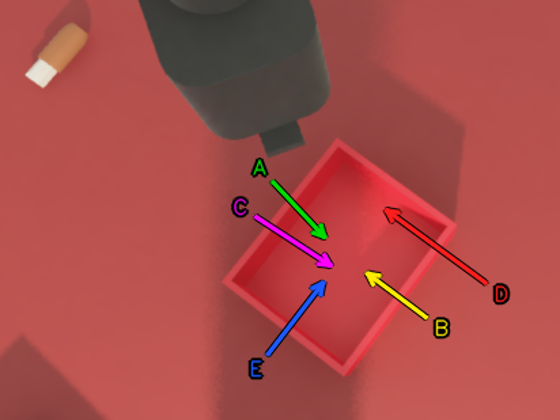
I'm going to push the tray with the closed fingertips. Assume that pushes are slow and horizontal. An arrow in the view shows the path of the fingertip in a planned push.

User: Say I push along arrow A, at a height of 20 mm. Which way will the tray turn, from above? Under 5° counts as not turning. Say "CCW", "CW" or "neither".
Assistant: neither
